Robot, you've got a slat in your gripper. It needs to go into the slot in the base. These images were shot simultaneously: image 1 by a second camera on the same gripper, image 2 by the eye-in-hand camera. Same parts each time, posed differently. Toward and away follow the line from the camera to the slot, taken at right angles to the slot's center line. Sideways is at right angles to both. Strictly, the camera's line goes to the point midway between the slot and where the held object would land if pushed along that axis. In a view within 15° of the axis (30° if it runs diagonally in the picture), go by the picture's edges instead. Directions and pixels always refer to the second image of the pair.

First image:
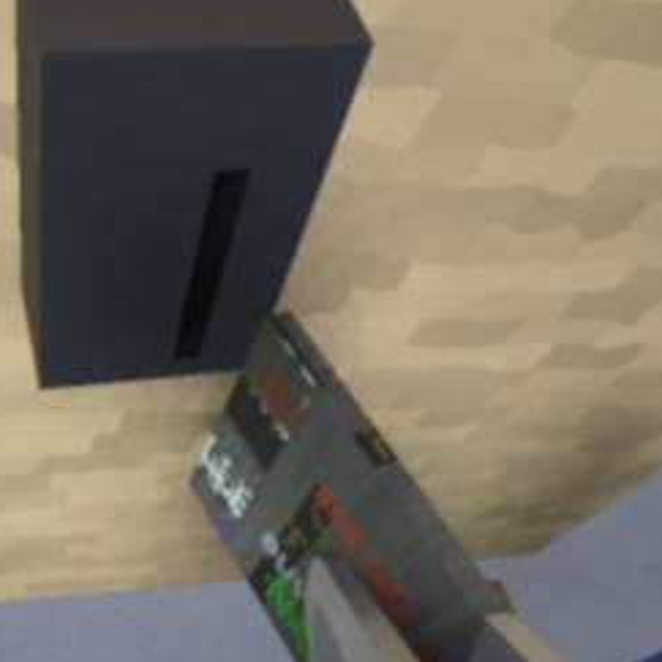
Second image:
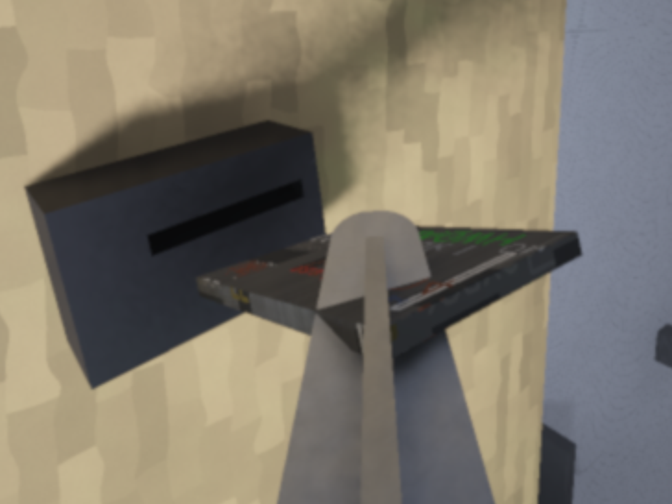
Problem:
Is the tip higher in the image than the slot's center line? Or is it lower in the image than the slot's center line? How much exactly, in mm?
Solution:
1.8 mm lower
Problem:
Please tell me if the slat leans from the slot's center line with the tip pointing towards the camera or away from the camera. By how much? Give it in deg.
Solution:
11 degrees away
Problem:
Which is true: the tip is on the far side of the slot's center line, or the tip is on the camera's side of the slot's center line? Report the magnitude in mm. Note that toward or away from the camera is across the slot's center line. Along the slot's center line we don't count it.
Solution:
1.9 mm to the far side
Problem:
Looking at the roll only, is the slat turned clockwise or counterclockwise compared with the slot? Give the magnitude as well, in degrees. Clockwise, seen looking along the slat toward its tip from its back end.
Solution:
6 degrees clockwise
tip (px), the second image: (287, 256)

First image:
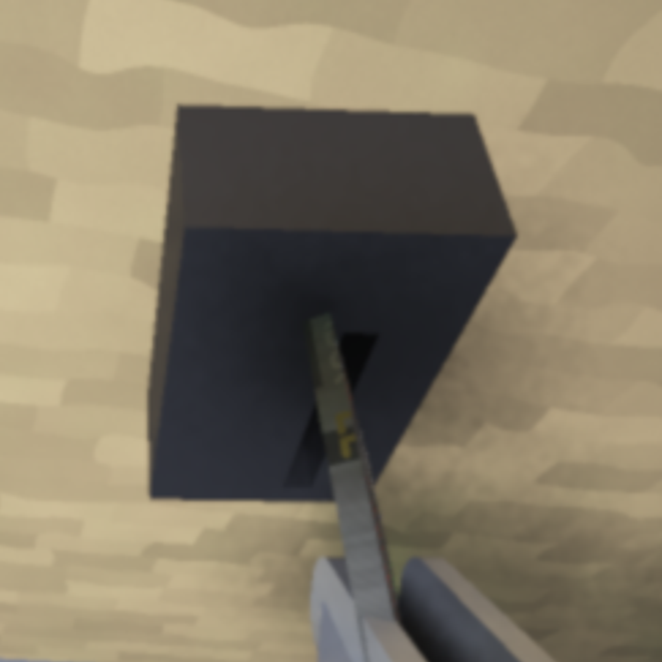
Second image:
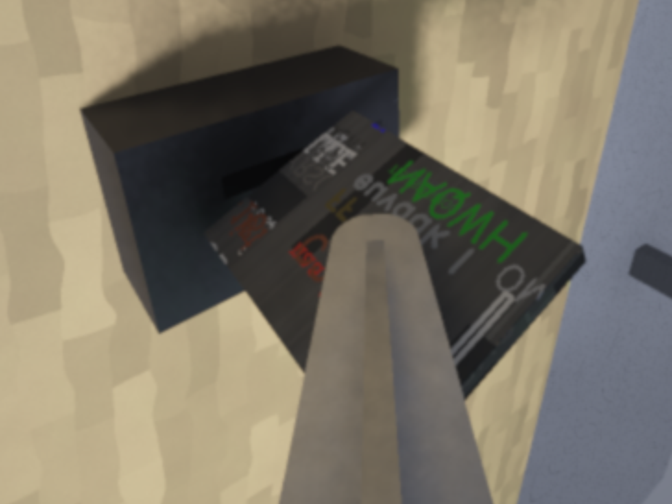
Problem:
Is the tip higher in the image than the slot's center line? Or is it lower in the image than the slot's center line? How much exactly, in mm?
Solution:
6.8 mm lower
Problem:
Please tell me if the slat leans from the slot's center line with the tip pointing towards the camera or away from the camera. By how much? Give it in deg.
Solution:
2 degrees away
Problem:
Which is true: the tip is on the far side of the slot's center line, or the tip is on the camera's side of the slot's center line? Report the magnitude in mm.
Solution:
5.7 mm to the camera's side
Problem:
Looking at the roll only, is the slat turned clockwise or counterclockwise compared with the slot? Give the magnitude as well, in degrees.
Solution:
25 degrees counterclockwise
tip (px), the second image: (286, 173)

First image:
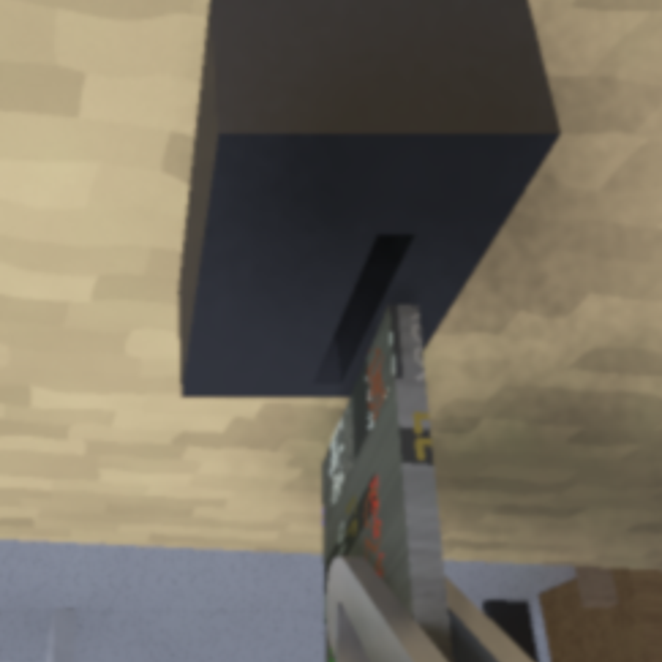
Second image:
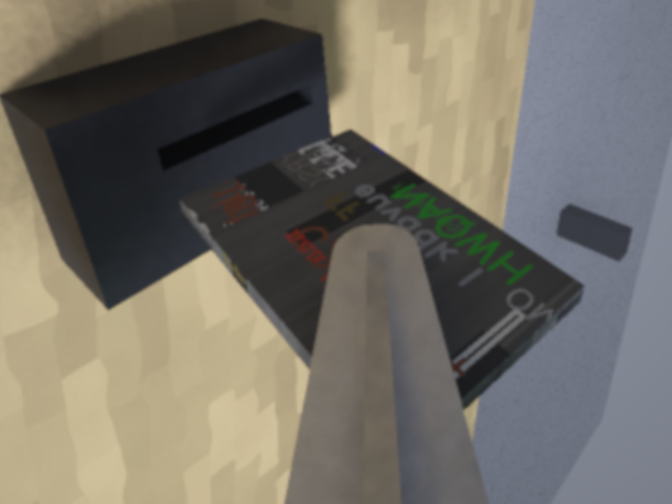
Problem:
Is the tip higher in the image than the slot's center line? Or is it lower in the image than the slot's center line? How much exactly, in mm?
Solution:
6.2 mm lower
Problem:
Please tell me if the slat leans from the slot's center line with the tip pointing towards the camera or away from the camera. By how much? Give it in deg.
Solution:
1 degree away
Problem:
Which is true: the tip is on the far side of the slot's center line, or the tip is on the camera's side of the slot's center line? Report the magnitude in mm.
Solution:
2.5 mm to the camera's side
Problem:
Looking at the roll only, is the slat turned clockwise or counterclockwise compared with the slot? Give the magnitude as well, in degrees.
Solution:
0 degrees
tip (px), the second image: (274, 167)

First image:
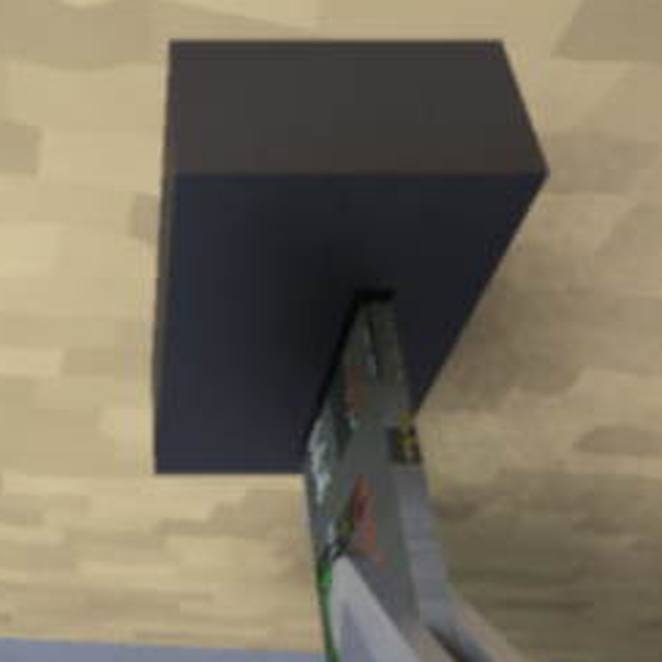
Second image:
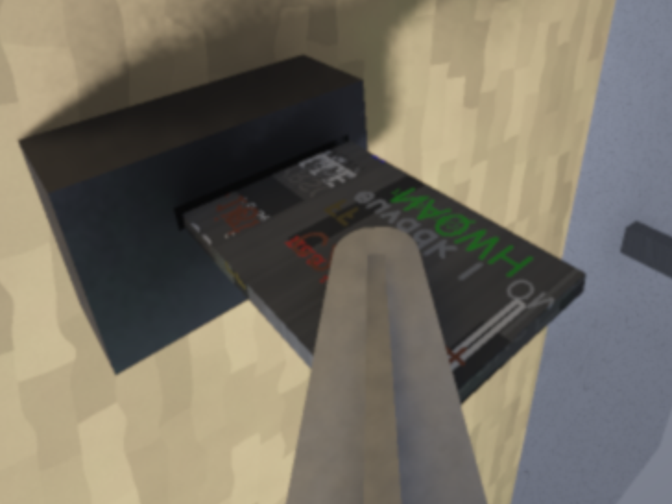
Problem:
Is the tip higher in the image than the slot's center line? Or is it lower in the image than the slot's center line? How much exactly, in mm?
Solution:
0.0 mm
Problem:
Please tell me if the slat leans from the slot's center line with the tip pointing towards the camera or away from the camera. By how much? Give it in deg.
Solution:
0 degrees
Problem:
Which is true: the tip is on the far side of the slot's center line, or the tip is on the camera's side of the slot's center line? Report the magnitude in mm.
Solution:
0.0 mm
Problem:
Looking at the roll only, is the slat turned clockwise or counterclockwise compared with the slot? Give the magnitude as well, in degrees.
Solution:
0 degrees
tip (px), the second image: (276, 181)

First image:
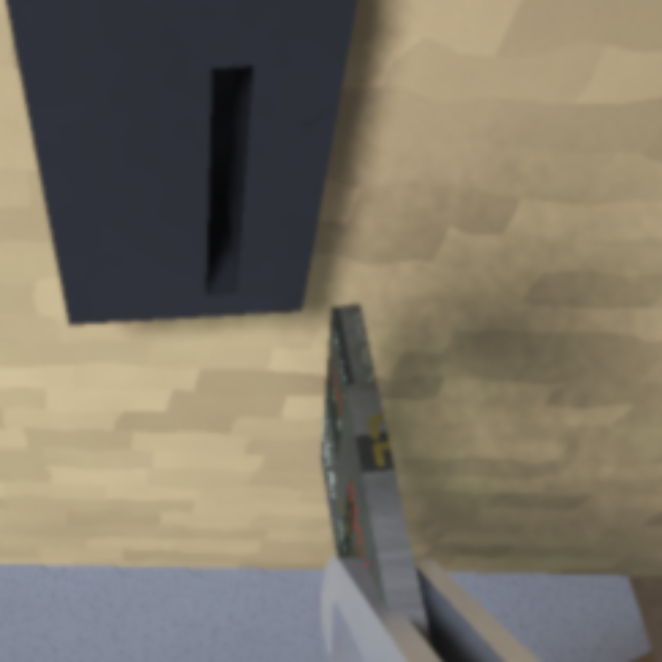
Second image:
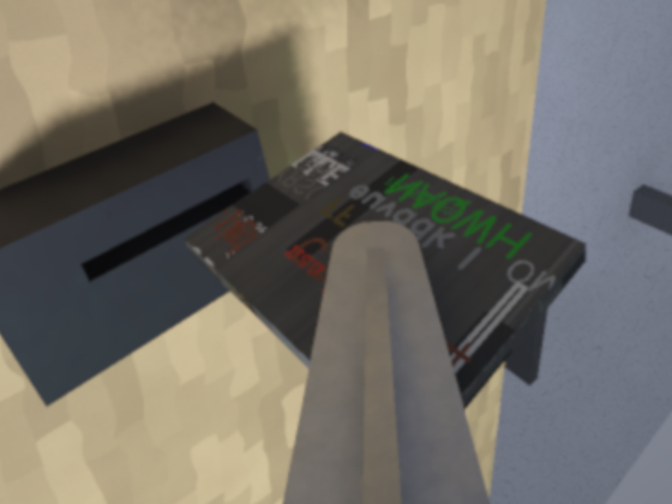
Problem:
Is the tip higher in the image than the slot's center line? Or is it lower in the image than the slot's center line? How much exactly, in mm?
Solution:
22.1 mm higher
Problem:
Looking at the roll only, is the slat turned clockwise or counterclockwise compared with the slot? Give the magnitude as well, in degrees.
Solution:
6 degrees counterclockwise
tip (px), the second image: (271, 186)

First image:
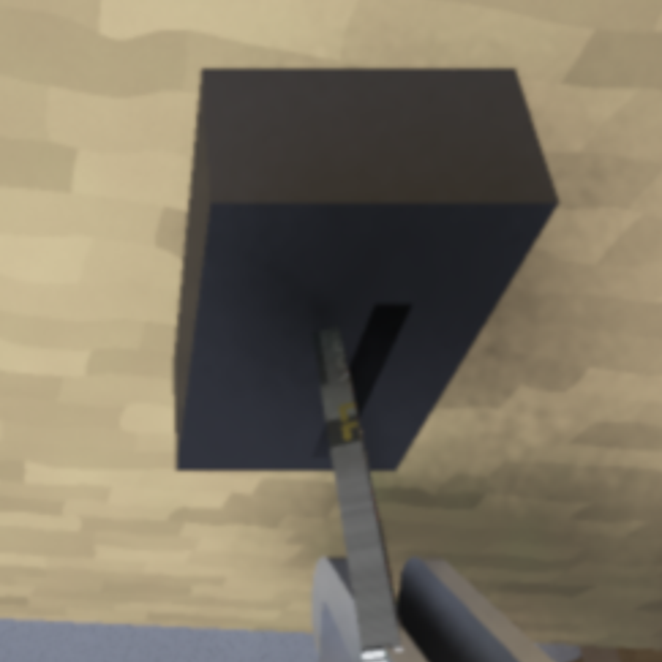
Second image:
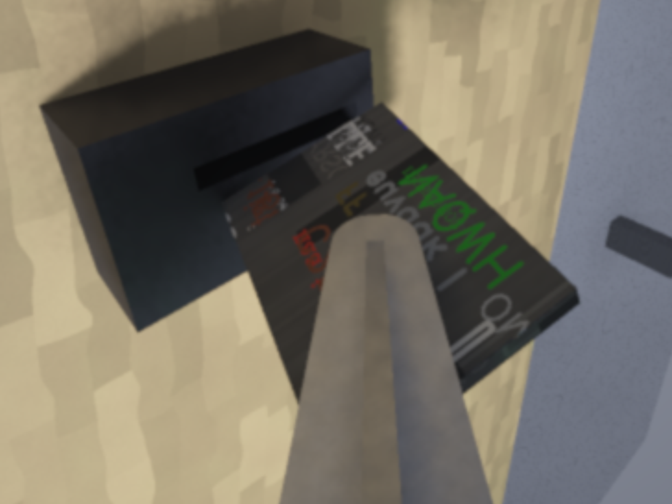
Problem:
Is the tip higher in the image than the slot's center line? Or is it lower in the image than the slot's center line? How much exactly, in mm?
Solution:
0.0 mm
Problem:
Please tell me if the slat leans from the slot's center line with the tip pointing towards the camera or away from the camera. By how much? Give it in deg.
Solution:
8 degrees away
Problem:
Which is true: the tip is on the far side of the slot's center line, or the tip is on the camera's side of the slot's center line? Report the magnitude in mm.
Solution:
2.4 mm to the far side
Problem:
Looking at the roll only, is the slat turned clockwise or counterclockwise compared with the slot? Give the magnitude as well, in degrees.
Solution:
22 degrees counterclockwise
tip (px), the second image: (307, 156)
